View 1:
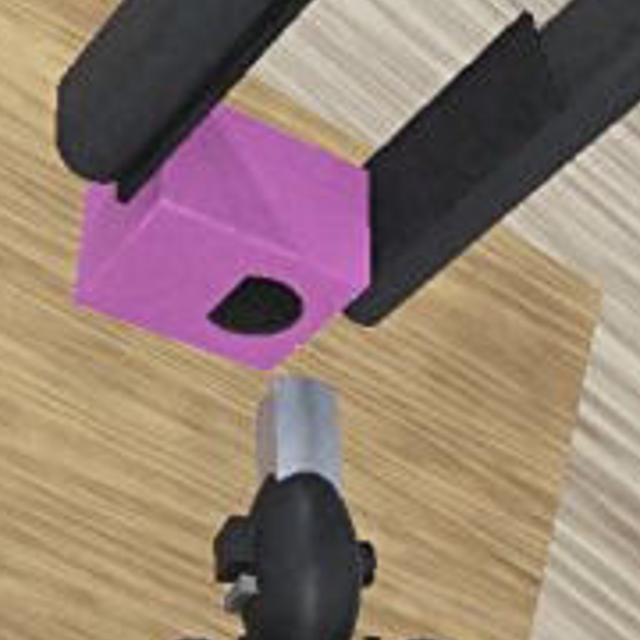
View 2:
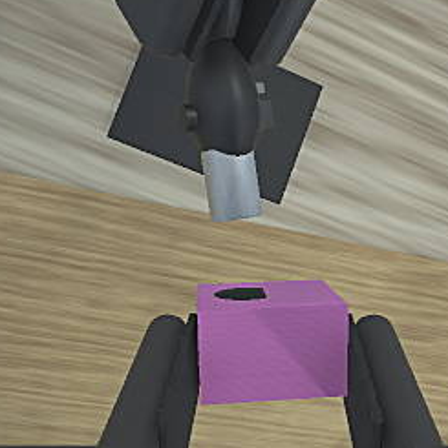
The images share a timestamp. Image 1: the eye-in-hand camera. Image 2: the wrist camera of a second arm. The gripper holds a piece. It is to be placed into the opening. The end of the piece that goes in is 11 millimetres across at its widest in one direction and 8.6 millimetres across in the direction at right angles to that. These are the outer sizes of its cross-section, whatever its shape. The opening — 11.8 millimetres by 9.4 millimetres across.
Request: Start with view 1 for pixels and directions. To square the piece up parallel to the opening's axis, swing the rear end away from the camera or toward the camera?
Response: Toward

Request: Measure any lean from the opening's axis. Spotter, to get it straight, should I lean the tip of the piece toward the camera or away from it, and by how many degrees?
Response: Away from the camera, 7.0°

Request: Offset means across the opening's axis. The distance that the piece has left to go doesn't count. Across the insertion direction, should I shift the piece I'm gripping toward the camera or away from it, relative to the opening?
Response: I should shift it away from the camera.

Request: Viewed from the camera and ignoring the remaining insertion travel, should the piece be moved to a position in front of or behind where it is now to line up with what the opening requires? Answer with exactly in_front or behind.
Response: behind

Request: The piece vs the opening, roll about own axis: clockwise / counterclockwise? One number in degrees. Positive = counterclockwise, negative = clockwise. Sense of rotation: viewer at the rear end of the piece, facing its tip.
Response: 17.3

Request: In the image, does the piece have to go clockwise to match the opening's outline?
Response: Yes.

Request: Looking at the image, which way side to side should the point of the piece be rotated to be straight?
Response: Right

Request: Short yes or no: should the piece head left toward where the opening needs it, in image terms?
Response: Yes
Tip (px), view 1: (290, 395)
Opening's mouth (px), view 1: (253, 307)
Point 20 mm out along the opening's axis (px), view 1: (248, 443)
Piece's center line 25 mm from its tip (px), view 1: (299, 602)
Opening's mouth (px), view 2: (245, 293)
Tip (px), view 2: (239, 218)
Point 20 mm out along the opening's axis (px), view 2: (242, 198)
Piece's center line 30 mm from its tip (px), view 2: (216, 64)
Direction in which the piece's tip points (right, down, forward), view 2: [0.14, 0.99, 0.06]
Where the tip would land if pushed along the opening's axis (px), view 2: (241, 301)
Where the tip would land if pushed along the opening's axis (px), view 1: (292, 282)

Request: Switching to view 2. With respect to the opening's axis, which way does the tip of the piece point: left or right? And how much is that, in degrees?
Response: Right, 6.8°

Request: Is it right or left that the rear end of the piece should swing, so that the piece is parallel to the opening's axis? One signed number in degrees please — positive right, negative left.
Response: 6.8
